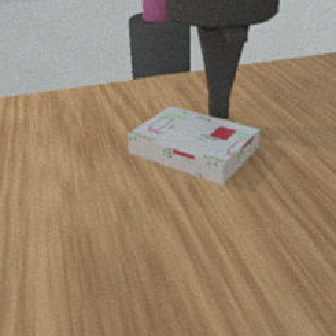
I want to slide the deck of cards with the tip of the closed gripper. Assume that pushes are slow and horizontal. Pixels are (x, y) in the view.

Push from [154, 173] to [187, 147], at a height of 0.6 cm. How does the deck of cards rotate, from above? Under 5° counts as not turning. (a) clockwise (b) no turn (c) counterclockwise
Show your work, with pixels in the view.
In the view, it goes mostly right.
The center of mass is at [193, 141].
The push's line passes through the center of mass.
Pushing right, through the center of mass, slides it with almost no turn.
Answer: b
